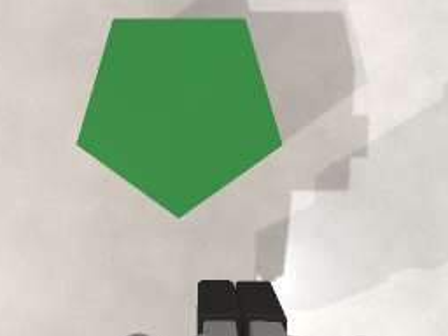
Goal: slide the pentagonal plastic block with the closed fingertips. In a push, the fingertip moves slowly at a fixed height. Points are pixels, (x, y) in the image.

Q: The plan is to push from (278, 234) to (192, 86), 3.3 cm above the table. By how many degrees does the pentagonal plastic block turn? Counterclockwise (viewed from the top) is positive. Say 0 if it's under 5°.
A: 32
